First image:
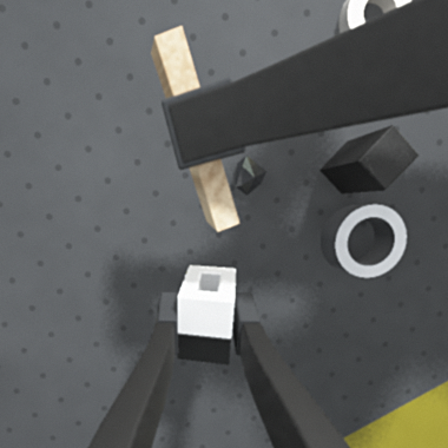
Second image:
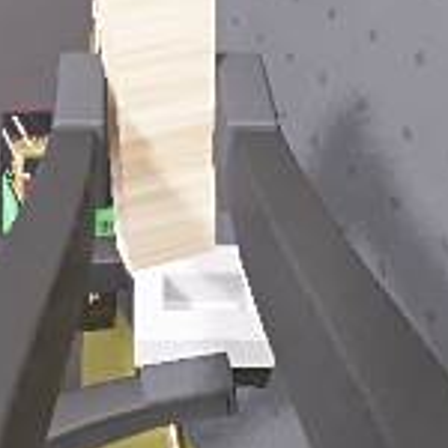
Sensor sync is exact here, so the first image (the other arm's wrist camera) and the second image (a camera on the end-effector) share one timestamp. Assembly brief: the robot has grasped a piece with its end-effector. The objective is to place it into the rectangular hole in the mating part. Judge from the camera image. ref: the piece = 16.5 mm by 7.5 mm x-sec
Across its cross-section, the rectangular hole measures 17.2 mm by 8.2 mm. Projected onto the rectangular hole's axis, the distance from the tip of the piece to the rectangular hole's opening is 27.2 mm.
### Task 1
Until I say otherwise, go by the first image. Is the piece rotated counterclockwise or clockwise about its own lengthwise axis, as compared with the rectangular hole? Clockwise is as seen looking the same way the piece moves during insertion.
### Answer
counterclockwise

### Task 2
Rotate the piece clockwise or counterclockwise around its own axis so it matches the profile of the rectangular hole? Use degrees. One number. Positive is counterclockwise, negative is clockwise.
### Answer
-18.5

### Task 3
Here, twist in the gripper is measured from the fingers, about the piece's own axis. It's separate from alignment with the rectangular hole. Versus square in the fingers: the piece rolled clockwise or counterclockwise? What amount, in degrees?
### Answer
17.6° counterclockwise

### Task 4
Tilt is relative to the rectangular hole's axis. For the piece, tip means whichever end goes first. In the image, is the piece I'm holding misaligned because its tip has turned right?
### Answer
Yes

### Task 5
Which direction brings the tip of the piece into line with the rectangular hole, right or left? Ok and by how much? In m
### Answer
0.0036 m left

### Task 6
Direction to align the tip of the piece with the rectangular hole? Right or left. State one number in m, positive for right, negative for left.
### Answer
-0.0036

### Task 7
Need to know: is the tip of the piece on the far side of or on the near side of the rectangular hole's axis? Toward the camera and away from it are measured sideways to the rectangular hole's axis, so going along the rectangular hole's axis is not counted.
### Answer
near side

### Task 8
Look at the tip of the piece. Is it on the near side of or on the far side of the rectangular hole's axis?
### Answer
near side
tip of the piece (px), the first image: (222, 222)
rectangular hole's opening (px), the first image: (209, 281)
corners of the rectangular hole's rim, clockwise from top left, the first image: (201, 271), (220, 273), (218, 291), (196, 290)
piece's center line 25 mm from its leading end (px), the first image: (199, 149)
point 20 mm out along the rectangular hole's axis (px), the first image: (211, 233)
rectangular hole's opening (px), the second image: (204, 290)
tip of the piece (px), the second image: (165, 248)
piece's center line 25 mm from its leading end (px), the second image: (160, 138)
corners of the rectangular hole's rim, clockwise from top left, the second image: (162, 271), (243, 271), (247, 309), (163, 308)
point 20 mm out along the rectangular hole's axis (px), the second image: (209, 246)
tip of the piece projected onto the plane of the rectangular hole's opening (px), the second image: (163, 308)
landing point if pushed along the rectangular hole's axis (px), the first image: (217, 291)
